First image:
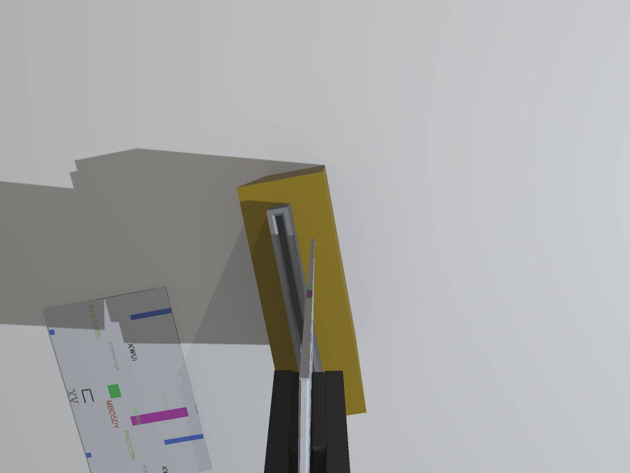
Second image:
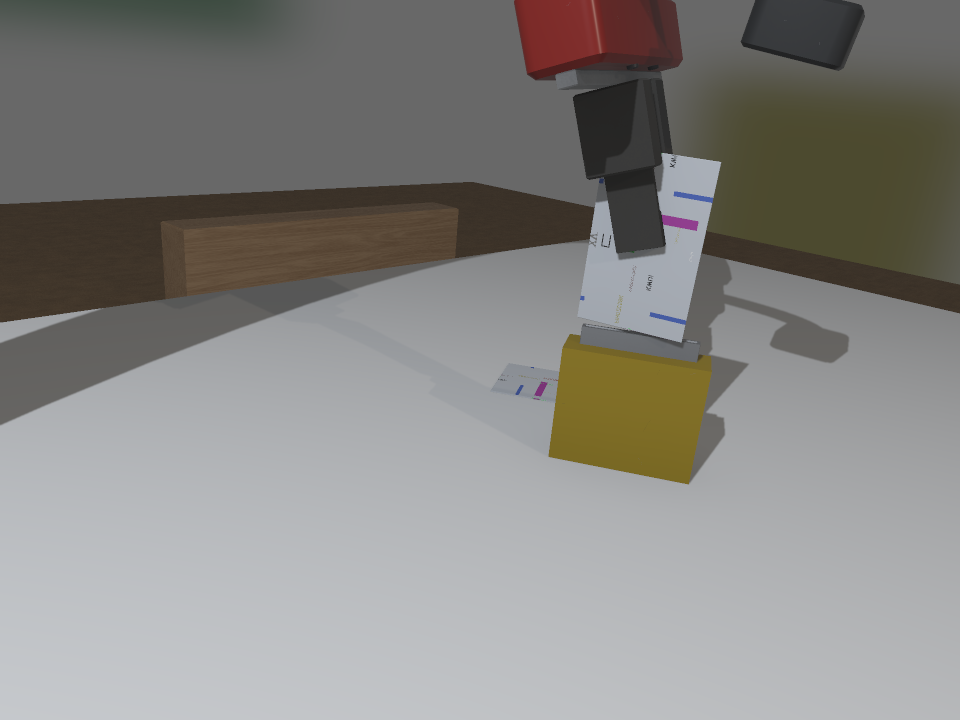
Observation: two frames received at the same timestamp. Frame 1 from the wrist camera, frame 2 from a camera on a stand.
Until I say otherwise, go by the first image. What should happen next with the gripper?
Swing the gripped part's rear end 2° further from the camera, pivoting on its tip. Roll it 11° anticlockwise, as seen from its rear end. Move the gripped part 4.5 mm to the left and 5.2 mm nearer to the camera. Then push it straight in.
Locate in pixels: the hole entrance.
(297, 315)
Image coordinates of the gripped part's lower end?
(311, 338)
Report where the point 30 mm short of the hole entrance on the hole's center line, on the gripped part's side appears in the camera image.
(288, 362)
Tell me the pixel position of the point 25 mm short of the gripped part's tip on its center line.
(309, 377)
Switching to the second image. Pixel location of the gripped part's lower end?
(628, 329)
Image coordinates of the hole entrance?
(640, 333)
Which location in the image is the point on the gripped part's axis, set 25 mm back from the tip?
(637, 281)
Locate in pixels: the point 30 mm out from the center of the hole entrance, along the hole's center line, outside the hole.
(650, 275)
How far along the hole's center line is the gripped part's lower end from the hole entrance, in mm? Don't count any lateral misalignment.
2.1 mm
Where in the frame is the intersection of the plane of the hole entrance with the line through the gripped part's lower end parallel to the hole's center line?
(627, 333)
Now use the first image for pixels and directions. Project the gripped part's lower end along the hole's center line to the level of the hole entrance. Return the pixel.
(311, 335)
